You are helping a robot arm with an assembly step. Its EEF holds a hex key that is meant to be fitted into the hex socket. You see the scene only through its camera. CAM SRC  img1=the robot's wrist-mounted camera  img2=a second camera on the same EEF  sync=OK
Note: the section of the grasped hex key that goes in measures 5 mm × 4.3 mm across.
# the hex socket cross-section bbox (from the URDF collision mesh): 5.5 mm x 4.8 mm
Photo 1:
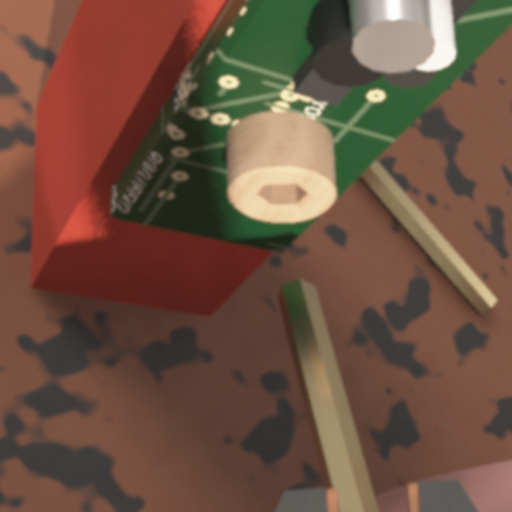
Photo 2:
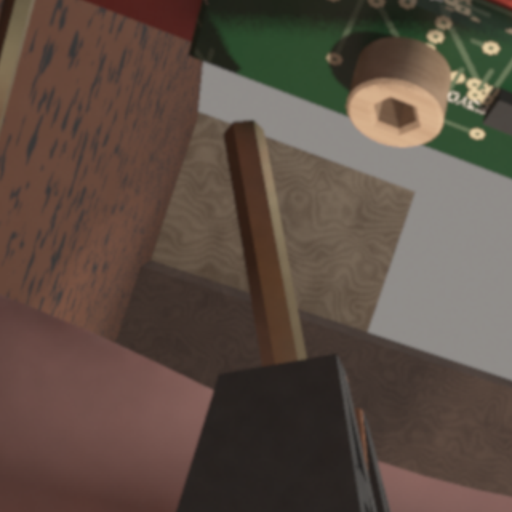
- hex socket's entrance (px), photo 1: (282, 198)
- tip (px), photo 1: (295, 291)
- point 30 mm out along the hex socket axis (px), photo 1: (293, 463)
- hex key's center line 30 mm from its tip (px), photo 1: (347, 482)
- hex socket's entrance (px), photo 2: (394, 116)
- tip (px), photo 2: (242, 129)
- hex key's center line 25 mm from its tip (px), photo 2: (276, 315)
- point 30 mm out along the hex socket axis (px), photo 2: (344, 335)
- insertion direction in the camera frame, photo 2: [0.18, -0.86, 0.48]
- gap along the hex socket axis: 3 mm
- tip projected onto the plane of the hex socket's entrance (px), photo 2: (248, 113)
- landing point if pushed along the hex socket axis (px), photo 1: (295, 272)

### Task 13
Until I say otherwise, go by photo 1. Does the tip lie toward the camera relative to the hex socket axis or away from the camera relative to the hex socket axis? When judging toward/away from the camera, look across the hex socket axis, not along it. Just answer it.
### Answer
away

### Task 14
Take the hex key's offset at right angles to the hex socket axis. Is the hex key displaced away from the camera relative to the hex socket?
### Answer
Yes

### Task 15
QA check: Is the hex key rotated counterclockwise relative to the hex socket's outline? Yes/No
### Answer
Yes

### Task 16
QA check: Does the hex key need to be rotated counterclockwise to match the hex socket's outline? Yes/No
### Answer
No

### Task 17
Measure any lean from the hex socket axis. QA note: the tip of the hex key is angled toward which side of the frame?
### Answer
Left

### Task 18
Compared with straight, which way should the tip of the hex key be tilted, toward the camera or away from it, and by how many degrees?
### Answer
Toward the camera, 21°

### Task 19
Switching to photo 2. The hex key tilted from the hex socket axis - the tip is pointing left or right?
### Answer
left

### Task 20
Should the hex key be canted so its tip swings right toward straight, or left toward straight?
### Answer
Right

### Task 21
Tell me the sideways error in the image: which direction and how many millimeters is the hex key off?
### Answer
Left, 17 mm

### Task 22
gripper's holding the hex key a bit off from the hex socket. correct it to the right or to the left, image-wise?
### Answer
to the right
